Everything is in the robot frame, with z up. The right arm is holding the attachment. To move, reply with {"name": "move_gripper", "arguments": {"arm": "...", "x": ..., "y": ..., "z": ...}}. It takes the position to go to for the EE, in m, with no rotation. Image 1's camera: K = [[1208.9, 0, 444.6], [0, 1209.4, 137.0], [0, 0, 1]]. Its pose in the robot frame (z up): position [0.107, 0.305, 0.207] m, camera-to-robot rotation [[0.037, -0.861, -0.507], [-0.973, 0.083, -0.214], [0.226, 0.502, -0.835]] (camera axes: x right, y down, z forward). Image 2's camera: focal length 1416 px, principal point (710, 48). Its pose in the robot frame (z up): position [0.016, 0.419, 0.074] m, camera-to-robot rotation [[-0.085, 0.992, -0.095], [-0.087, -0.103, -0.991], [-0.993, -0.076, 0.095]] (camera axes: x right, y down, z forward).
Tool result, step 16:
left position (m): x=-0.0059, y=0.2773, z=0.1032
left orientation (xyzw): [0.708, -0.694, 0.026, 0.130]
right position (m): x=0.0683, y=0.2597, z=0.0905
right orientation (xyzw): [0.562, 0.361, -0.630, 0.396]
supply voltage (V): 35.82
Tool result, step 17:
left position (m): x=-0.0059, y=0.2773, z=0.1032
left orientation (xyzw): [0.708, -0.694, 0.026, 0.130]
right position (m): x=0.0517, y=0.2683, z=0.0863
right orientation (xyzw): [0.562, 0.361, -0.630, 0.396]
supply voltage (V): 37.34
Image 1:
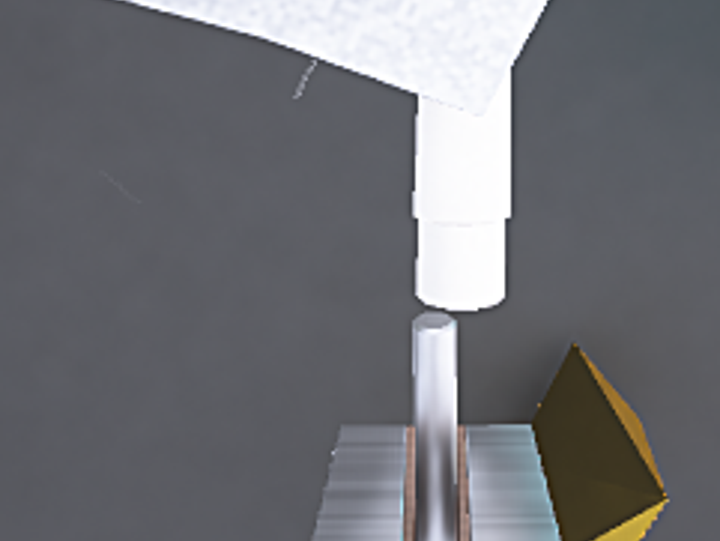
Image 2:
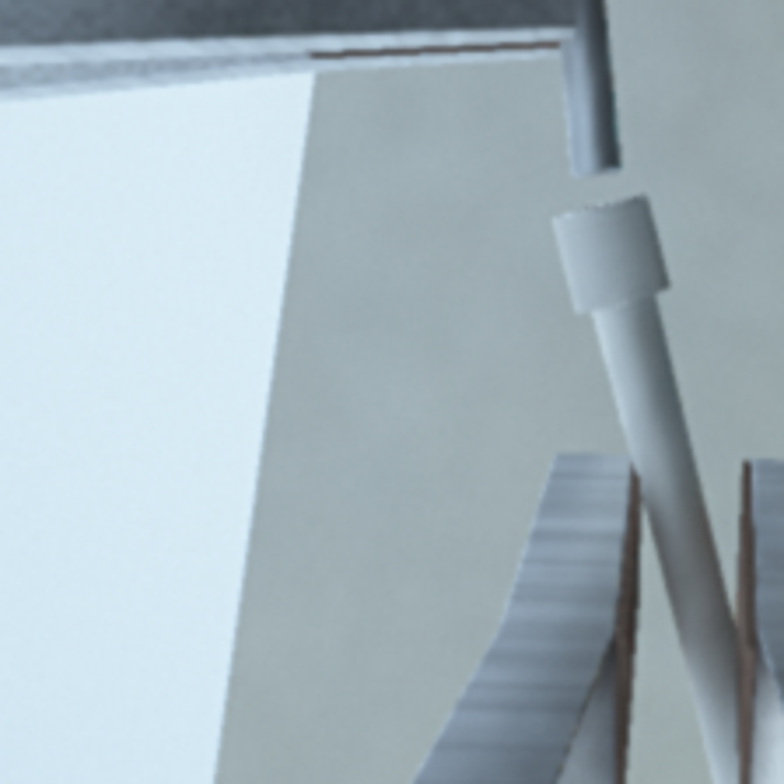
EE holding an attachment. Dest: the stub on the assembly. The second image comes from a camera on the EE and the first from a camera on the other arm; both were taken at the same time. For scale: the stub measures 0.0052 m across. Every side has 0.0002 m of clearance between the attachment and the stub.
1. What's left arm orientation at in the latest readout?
[0.708, -0.694, 0.026, 0.130]

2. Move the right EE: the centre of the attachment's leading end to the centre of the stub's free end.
{"name": "move_gripper", "arguments": {"arm": "right", "x": 0.0486, "y": 0.2713, "z": 0.0863}}
